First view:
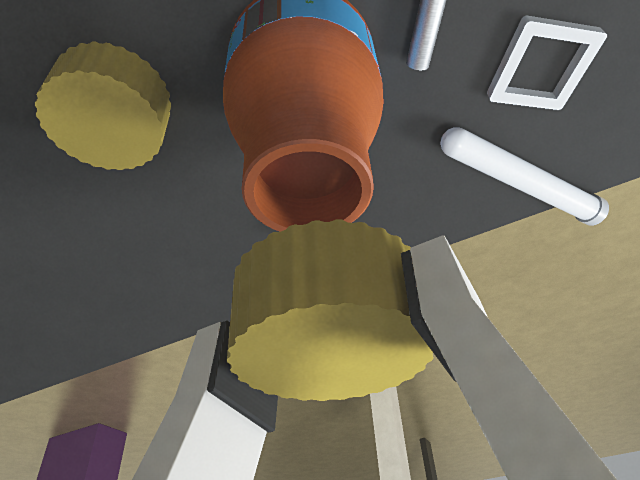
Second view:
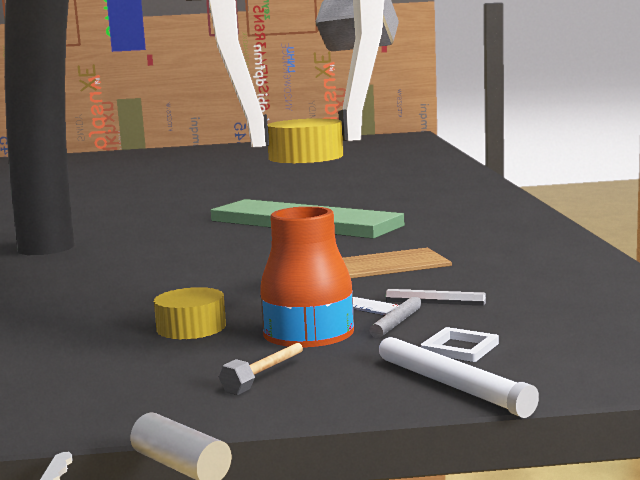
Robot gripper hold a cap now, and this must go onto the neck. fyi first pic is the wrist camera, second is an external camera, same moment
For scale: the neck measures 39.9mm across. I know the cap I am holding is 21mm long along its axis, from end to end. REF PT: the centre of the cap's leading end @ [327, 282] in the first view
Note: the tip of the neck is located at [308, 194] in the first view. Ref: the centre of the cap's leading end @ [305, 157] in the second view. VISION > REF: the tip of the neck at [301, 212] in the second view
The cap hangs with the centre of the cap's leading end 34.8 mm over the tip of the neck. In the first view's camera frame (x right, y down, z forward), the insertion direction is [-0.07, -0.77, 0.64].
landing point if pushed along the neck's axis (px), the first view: [320, 187]
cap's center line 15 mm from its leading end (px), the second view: [304, 133]
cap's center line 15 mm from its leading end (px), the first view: [331, 335]
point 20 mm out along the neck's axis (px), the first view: [310, 244]
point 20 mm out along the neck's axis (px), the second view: [300, 181]
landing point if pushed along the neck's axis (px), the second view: [308, 211]
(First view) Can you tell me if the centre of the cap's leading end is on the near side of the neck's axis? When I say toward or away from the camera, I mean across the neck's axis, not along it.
yes
